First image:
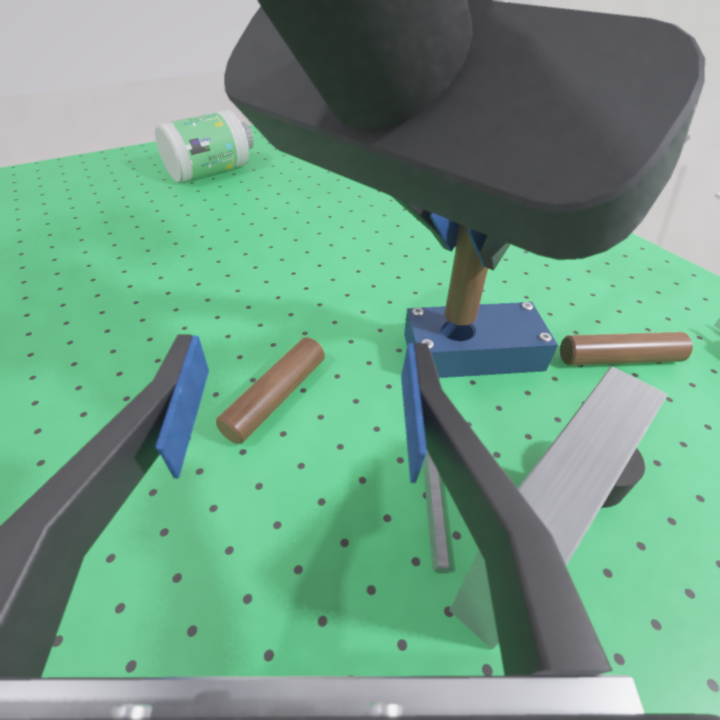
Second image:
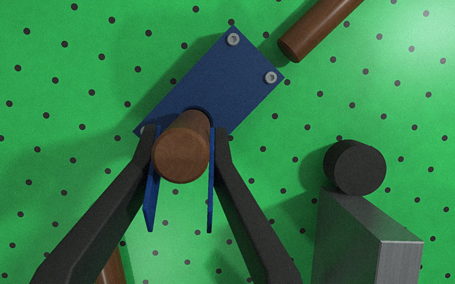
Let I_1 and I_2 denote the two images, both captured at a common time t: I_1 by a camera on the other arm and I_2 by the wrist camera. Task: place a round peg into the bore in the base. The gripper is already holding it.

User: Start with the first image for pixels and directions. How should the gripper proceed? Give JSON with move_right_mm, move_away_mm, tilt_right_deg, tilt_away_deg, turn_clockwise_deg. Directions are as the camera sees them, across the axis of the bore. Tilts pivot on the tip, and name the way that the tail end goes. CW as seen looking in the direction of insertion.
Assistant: {"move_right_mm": 0.2, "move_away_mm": -0.1, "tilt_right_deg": 0, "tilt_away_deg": 0, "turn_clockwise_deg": 0}
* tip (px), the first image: [460, 316]
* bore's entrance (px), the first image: [457, 329]
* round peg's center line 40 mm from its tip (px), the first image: [473, 252]
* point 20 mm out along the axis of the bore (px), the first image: [463, 300]
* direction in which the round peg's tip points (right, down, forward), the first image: [0.00, 0.70, 0.71]
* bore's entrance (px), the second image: [194, 124]
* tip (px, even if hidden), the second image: [192, 126]
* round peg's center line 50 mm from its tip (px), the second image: [185, 144]
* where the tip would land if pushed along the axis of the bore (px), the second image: [193, 124]
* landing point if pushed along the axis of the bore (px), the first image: [457, 328]
